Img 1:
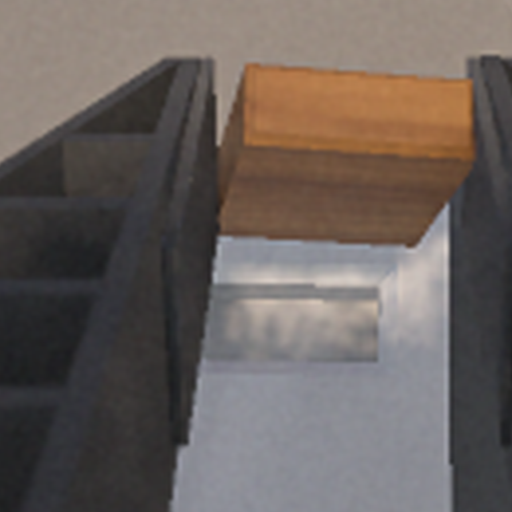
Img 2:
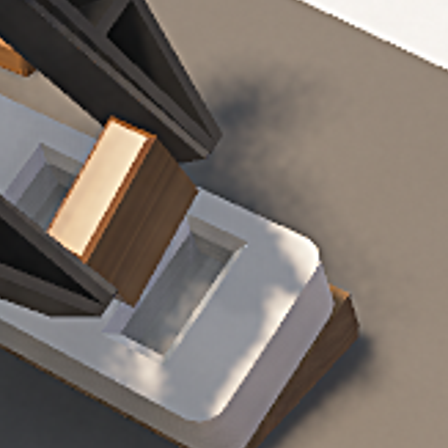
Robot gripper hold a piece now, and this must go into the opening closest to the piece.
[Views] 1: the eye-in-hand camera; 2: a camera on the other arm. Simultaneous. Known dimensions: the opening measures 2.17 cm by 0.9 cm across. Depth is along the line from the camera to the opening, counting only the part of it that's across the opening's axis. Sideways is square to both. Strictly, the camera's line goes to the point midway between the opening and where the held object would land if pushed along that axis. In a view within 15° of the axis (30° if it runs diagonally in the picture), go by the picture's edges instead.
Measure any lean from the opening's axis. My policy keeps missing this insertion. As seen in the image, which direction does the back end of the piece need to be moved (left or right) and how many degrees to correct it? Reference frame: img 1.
Left, 11 degrees
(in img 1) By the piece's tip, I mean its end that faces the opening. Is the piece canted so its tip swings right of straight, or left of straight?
Left
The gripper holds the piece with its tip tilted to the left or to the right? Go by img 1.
The tip is tilted to the left.
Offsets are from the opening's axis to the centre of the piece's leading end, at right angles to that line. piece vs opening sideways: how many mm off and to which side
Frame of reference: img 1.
3.8 mm, right
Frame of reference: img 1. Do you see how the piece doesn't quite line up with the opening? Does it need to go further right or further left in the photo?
It needs to go further left.
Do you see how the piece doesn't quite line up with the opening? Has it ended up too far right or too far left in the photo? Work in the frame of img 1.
It's ended up too far right.
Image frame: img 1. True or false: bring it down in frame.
True
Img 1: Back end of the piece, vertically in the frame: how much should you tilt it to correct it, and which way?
4°, down
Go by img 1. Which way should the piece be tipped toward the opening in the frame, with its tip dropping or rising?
rising
